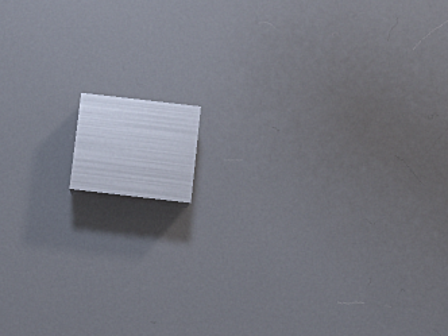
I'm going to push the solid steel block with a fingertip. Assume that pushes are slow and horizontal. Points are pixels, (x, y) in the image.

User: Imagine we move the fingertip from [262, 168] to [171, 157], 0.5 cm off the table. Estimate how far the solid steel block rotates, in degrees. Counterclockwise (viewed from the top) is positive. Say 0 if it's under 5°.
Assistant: 0
